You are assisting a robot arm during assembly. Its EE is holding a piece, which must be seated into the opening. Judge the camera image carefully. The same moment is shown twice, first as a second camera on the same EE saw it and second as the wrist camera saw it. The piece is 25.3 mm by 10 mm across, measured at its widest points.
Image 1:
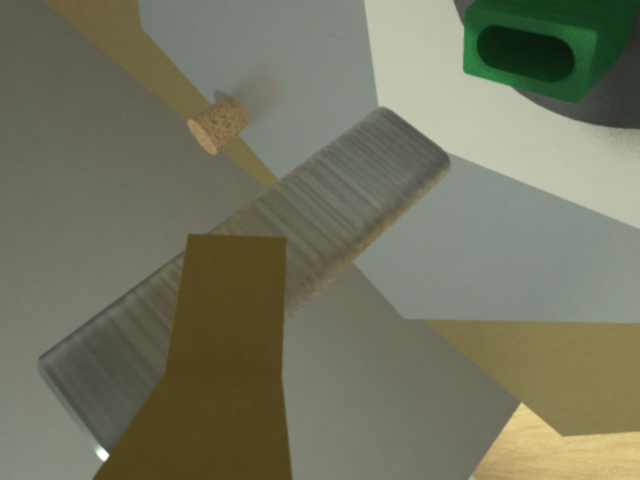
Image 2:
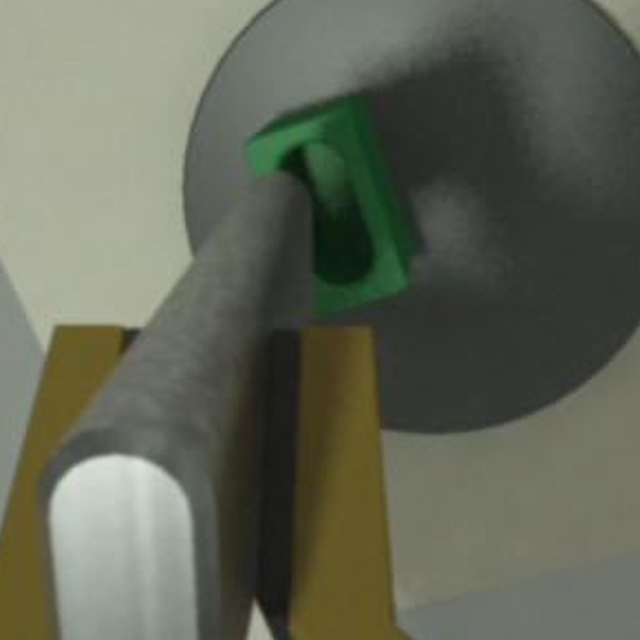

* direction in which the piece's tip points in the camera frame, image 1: [0.70, -0.60, 0.39]
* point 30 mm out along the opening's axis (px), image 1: (457, 117)
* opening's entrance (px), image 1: (520, 55)
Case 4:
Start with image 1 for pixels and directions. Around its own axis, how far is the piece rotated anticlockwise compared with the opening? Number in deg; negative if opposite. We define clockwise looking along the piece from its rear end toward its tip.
-19
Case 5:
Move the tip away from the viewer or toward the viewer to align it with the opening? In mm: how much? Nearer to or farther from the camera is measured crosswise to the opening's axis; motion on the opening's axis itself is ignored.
2.6 mm toward
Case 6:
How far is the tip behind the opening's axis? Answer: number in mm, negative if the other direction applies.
2.6
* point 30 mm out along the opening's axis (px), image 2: (301, 261)
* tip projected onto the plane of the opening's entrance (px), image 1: (504, 52)
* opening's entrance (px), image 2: (325, 217)
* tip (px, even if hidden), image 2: (278, 255)
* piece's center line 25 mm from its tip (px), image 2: (260, 303)
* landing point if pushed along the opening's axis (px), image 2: (317, 194)
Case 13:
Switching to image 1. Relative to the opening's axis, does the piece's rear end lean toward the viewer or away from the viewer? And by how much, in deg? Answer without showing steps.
4 deg toward
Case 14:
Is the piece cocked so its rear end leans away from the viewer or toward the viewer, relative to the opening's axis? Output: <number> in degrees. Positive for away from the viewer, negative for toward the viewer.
-4
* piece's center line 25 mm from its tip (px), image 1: (345, 194)
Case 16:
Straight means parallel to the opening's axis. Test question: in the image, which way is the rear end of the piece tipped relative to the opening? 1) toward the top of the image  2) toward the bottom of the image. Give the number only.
1
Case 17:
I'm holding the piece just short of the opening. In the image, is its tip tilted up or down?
Down
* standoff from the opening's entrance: 42.5 mm
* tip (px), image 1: (412, 139)
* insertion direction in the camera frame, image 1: [0.68, -0.66, 0.32]
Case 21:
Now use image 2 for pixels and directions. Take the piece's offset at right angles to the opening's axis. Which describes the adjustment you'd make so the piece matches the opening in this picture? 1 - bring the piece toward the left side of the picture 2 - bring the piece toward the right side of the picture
2
